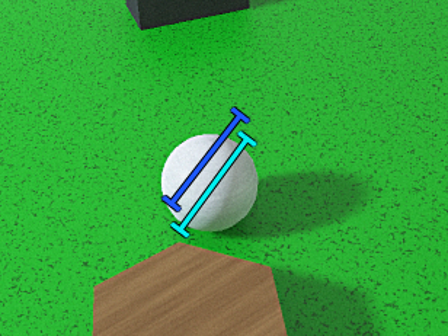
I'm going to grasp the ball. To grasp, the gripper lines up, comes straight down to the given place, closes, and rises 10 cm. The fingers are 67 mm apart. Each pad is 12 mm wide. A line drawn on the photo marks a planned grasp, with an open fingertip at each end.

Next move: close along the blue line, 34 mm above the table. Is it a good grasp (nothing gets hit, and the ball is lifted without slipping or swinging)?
No
